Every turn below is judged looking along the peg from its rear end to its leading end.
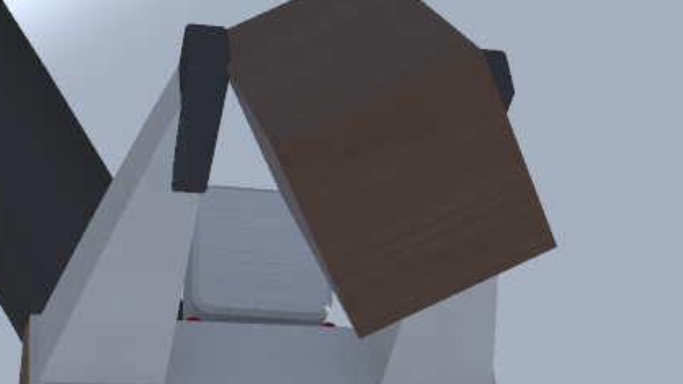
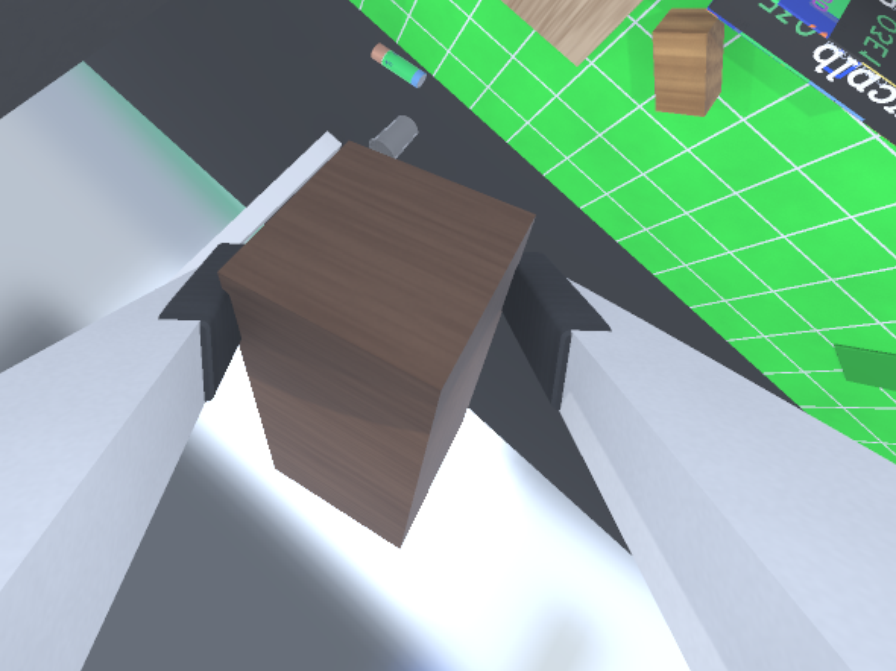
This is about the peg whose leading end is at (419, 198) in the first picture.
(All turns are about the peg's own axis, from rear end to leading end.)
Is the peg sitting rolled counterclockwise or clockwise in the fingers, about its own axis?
clockwise
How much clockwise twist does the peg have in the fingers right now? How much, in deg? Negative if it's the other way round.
29.4
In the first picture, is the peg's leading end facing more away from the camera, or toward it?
toward
